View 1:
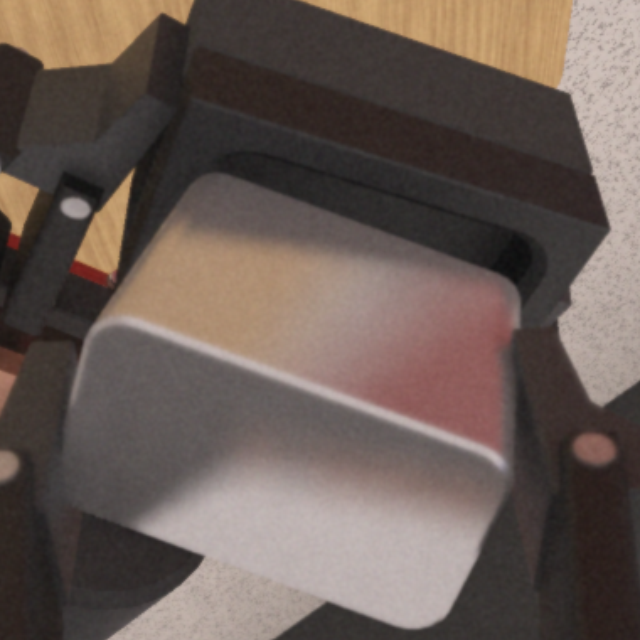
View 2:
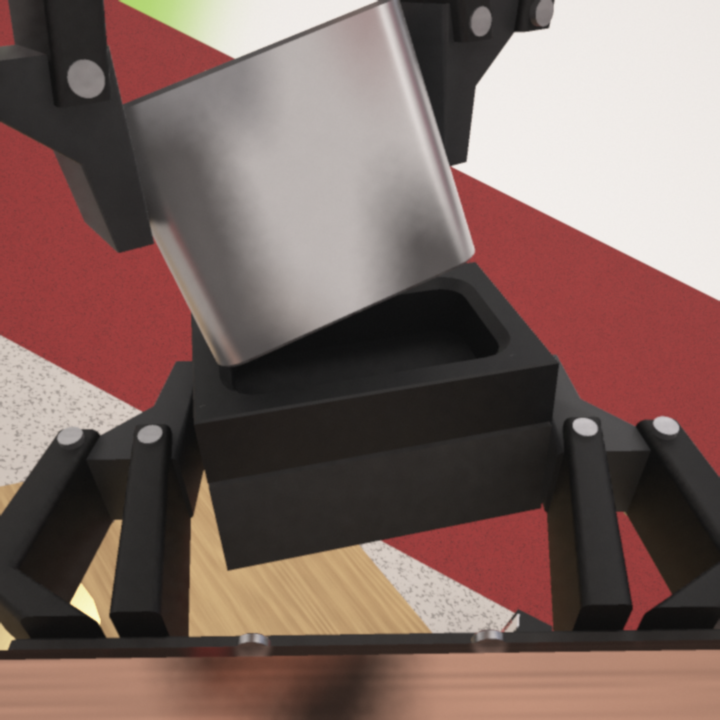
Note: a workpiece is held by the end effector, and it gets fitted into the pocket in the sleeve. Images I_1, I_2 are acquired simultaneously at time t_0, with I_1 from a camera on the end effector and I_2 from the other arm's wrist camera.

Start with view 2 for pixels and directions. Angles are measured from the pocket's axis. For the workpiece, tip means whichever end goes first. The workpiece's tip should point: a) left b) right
a

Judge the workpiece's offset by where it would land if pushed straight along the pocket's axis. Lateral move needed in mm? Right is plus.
4 mm

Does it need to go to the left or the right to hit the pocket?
right

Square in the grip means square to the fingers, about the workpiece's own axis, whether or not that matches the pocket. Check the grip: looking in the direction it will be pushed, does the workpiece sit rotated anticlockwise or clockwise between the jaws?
It sits rotated clockwise between the jaws.

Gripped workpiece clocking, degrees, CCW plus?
-19°

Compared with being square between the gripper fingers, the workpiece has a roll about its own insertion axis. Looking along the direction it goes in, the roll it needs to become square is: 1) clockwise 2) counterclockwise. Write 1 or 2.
2

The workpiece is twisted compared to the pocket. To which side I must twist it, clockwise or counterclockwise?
Clockwise

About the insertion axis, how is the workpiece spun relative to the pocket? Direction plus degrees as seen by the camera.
CCW 5°

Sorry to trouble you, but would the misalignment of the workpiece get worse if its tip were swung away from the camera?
No
